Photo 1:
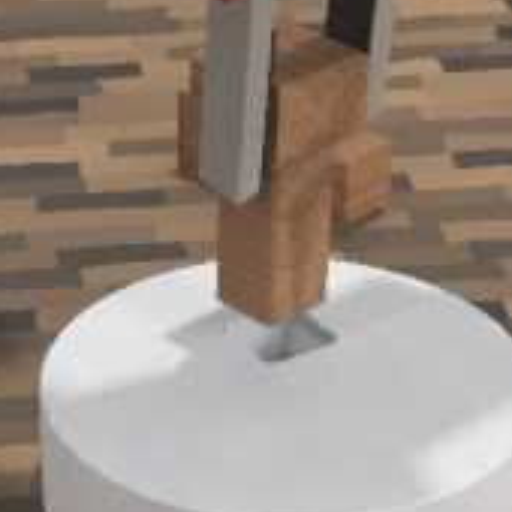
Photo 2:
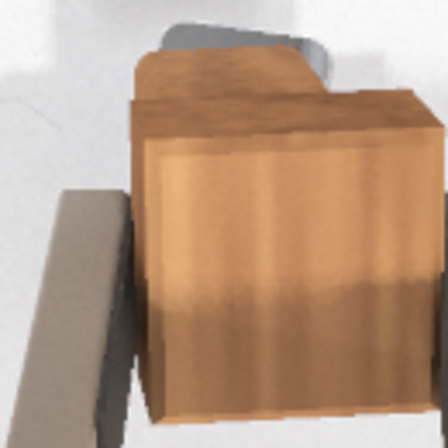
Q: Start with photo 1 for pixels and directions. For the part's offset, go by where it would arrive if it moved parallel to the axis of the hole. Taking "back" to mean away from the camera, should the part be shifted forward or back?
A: back
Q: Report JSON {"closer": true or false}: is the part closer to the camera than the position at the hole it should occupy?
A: {"closer": true}
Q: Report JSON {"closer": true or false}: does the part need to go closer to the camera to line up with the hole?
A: {"closer": false}
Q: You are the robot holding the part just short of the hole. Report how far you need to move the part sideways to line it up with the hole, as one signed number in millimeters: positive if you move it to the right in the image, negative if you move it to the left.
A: +1.8 mm
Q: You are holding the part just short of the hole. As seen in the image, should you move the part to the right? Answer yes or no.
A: Yes
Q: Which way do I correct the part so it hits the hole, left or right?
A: right
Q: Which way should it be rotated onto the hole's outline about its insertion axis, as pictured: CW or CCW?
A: CW
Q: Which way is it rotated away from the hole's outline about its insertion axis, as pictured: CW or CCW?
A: CCW
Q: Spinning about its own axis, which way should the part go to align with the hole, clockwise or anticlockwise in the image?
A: It should go clockwise.
